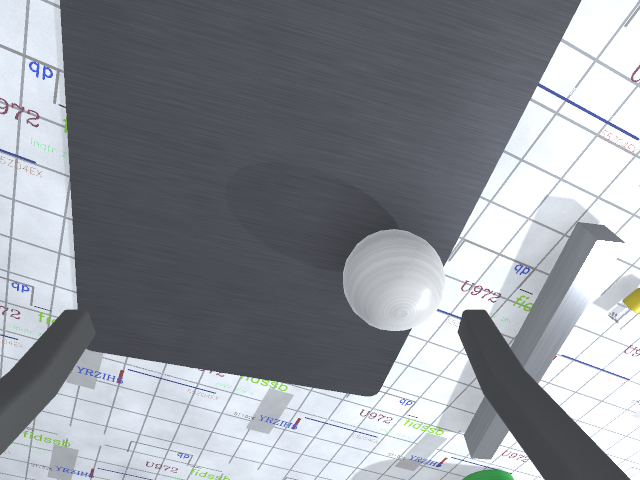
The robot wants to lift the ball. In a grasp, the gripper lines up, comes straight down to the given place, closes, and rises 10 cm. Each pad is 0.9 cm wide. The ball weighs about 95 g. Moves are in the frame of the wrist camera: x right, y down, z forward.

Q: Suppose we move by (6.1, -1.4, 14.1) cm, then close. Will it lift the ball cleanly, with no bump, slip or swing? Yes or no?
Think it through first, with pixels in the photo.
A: Open fingertips: (319, 252) and (481, 252)
Their height above the table: 4.4 cm
Way in: clear.
The fingers overlap it by 1.2 cm from their tips.
They meet a corner or a slope.
That's too steep for friction to hold.
Answer: No

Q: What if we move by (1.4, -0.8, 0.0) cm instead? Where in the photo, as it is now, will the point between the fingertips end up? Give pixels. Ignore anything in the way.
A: (327, 293)

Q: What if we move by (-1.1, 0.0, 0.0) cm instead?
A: (235, 322)
